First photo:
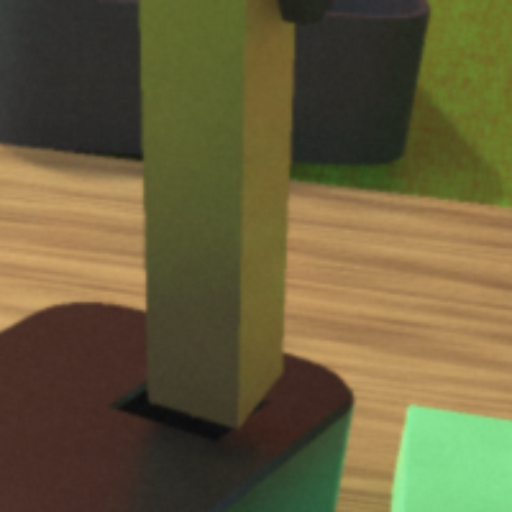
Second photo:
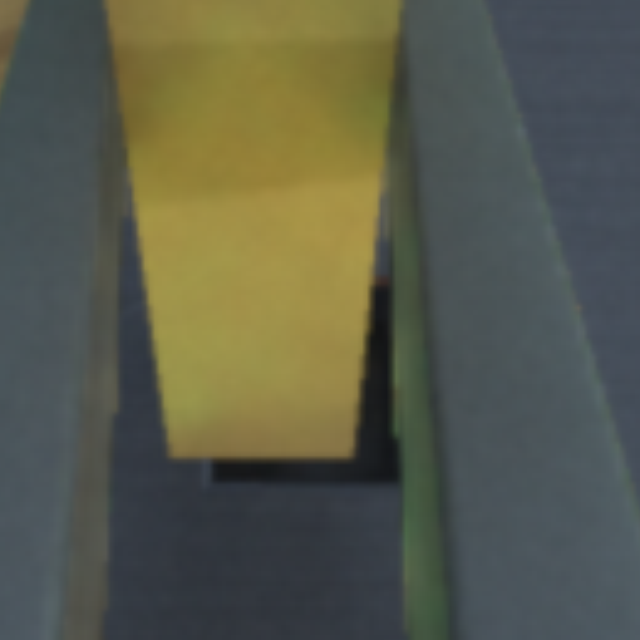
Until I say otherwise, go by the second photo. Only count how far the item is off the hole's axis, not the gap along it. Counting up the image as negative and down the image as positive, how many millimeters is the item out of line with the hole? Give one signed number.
-0.7 mm
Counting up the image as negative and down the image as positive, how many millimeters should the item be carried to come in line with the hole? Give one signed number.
+0.7 mm
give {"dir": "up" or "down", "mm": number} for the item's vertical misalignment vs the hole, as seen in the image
{"dir": "up", "mm": 0.7}
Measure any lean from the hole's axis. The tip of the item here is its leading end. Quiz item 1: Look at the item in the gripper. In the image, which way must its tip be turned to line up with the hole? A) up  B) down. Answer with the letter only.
A
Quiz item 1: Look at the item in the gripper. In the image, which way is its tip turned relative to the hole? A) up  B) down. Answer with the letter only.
B
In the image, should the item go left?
No
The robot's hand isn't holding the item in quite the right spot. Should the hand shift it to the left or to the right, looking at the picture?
It should shift it to the right.
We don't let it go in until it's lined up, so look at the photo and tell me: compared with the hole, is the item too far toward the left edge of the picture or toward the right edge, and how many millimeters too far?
Toward the left edge, 3.9 mm
